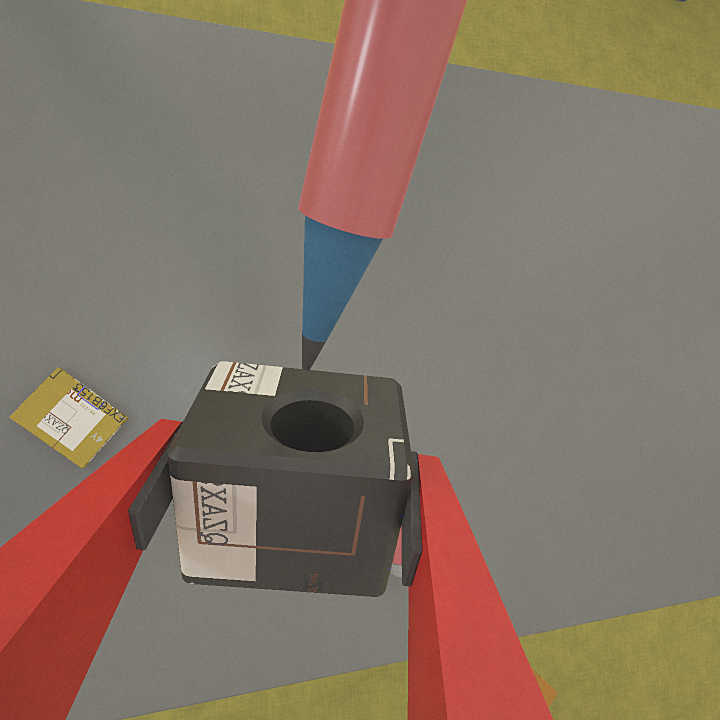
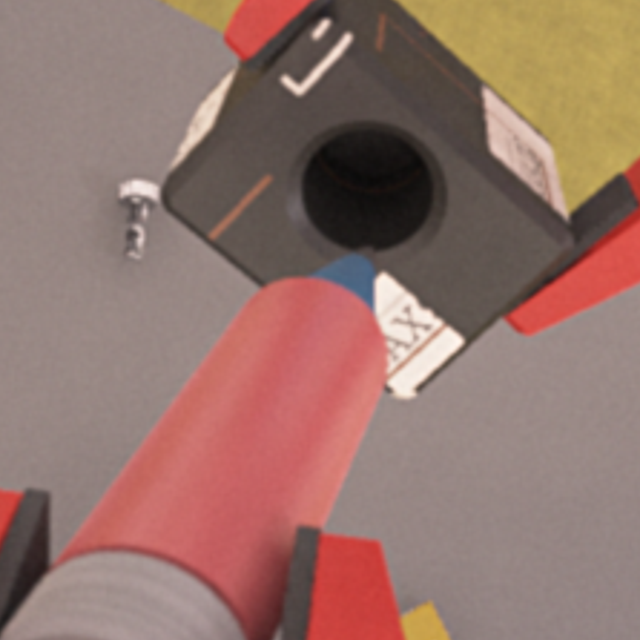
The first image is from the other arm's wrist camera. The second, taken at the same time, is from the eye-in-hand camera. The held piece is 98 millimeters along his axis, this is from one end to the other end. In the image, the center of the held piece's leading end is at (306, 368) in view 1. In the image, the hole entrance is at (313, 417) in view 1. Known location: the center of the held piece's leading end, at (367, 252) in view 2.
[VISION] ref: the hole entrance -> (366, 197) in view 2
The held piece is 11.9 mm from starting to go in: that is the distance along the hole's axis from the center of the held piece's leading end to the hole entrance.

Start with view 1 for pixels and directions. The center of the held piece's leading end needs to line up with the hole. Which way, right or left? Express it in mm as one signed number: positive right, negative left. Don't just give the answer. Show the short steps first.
Leading end at (306, 368), hole at (313, 417)
Gap along the axis ≈ 11.9 mm
Pushed straight in, it lands at (302, 411)
Its miss has a component of 11.0 px left
Scale that way ≈ 4.32 px/mm
Offset = 11.0 / 4.32 = 2.5 mm
Answer: 2.5
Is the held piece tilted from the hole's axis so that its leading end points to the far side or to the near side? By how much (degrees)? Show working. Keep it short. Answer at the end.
If it were straight, the held piece would be seen about 58° from end-on
It's seen about 62° from end-on
Its tail end leans 62 - 58 = 4° to the far side, so its leading end points to the near side
Answer: 4° to the near side
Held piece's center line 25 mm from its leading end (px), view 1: (335, 261)
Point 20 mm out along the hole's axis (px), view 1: (320, 341)
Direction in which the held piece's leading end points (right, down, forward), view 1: [-0.28, 0.86, 0.43]
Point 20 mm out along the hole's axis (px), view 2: (360, 256)
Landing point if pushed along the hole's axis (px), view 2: (370, 218)
